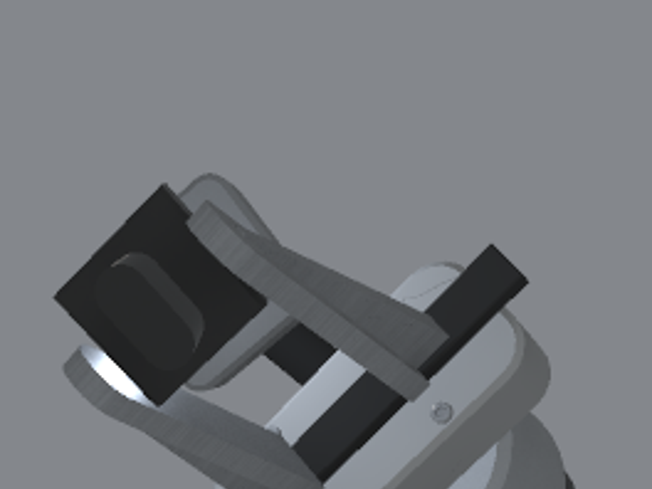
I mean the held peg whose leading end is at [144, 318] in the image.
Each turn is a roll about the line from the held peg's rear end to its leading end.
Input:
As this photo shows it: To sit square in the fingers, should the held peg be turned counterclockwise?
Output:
Yes
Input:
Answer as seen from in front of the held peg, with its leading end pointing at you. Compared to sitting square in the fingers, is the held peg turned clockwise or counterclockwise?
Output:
Clockwise
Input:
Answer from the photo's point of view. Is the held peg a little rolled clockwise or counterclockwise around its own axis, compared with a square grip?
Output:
Clockwise
